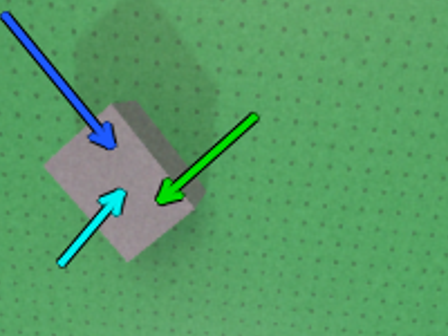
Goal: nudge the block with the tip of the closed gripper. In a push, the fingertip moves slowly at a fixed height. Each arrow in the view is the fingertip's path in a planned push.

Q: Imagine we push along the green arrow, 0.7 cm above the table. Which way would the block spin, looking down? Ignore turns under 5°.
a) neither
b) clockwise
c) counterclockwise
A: b
